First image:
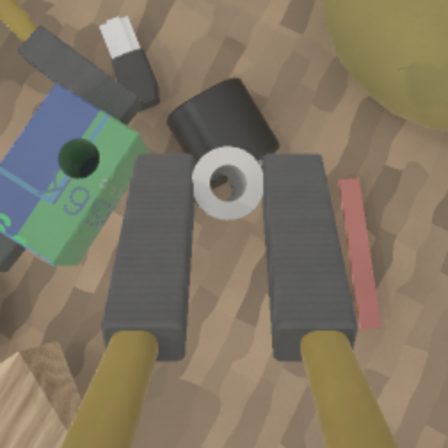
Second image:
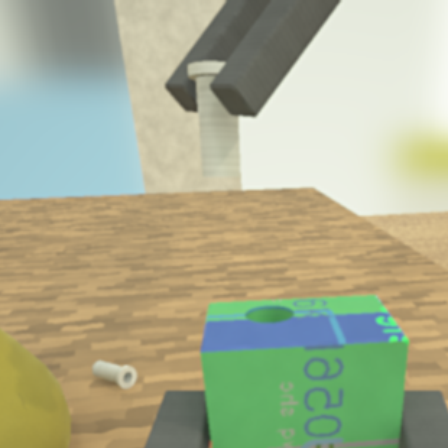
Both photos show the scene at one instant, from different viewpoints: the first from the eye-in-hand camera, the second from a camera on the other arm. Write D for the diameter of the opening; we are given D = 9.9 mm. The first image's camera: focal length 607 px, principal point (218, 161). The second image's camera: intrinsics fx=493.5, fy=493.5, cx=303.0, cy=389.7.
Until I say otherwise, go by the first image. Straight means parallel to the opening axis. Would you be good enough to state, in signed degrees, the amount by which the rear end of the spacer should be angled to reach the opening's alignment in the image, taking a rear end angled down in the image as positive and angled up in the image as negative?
-5°
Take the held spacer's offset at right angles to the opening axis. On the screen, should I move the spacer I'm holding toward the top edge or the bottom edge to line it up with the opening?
top
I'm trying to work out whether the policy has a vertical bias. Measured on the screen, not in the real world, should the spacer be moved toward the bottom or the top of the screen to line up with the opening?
Top
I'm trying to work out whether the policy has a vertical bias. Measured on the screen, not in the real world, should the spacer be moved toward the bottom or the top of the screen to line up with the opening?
Top
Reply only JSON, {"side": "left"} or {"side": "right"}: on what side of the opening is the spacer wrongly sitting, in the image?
{"side": "right"}
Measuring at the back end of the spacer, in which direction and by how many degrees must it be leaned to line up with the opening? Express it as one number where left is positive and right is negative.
+4°
